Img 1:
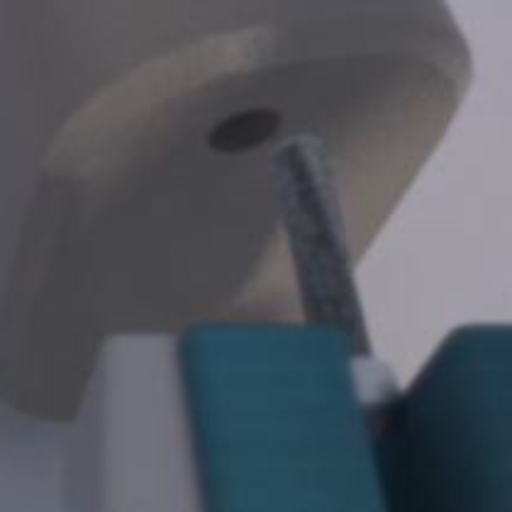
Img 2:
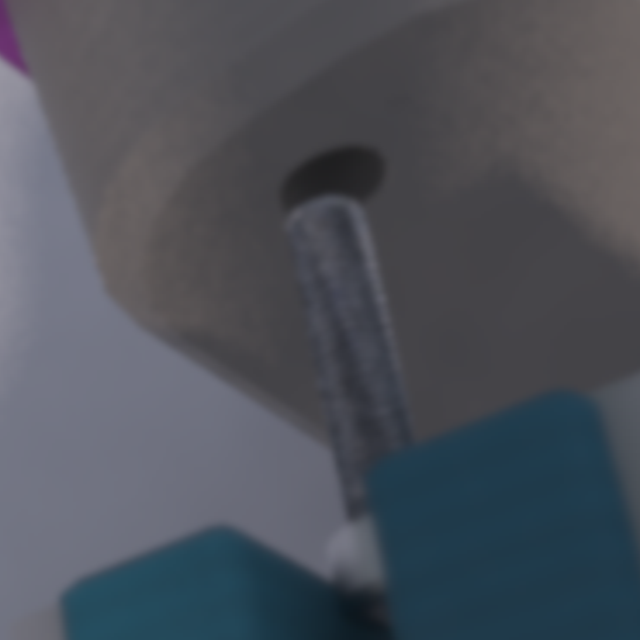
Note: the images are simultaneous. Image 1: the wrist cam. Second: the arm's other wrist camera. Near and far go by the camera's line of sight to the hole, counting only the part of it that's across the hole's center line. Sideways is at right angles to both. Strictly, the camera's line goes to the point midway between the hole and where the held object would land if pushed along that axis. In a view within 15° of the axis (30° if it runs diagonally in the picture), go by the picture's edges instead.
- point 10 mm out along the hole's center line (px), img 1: [303, 276]
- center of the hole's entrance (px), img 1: [245, 133]
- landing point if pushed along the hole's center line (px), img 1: [271, 91]
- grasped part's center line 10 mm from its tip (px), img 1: [332, 307]
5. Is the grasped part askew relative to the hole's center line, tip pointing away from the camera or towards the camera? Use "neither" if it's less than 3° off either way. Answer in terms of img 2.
neither
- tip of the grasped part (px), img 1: [297, 152]
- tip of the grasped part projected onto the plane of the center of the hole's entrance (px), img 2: [290, 140]
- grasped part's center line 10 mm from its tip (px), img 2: [372, 438]
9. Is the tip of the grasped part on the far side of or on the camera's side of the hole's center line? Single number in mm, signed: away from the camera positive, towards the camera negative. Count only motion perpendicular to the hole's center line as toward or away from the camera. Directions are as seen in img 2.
-4.0
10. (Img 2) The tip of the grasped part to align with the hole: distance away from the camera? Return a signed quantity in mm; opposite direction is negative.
4.0
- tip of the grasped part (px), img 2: [324, 218]
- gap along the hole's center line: 4.3 mm
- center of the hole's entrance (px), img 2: [333, 186]
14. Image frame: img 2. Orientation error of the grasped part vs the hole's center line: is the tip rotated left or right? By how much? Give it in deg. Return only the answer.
right, 9.4°
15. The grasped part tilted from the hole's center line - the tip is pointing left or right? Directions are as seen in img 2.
right
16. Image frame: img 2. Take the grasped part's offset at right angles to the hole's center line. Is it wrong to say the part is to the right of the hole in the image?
Yes
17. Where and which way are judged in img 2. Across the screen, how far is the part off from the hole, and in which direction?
0.8 mm to the left
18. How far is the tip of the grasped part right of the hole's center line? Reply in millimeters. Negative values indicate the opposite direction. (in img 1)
2.2
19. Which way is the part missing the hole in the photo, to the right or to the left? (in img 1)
It's missing it to the right.
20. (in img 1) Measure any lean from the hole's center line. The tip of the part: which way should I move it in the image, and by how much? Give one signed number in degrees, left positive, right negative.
8.2°
